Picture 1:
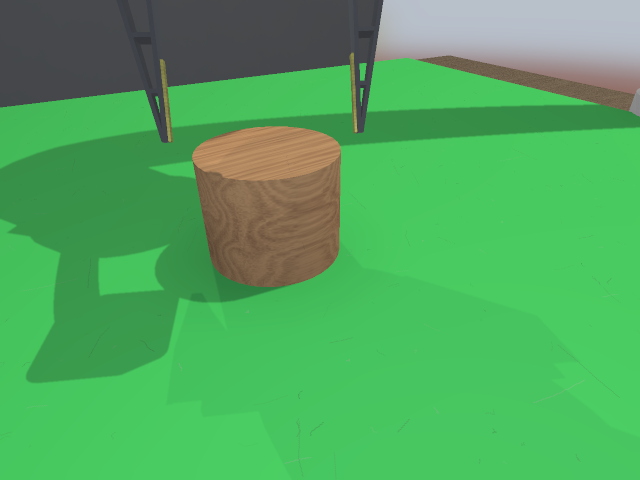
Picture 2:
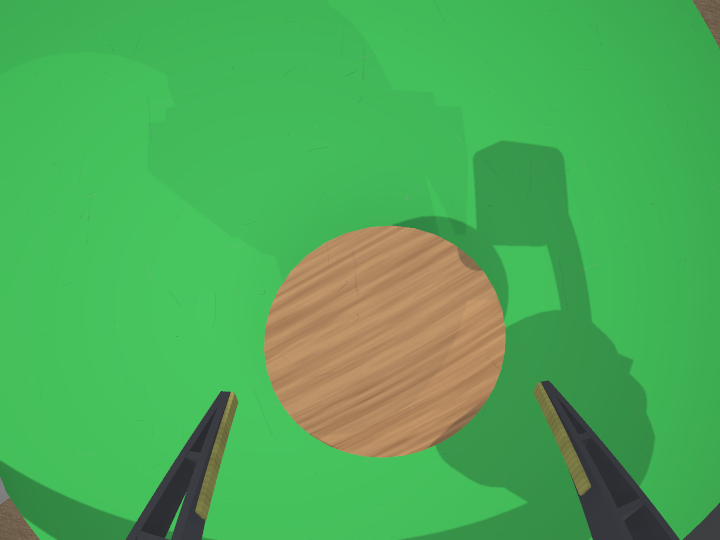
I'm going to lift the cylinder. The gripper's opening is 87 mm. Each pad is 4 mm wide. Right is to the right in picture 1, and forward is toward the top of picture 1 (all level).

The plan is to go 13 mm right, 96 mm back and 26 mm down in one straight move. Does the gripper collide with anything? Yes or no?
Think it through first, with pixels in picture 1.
Path of the gripper's tip: (264, 137) to (279, 313)
Height above the table: 55 mm to 29 mm
Nothing is in the way.
Answer: No
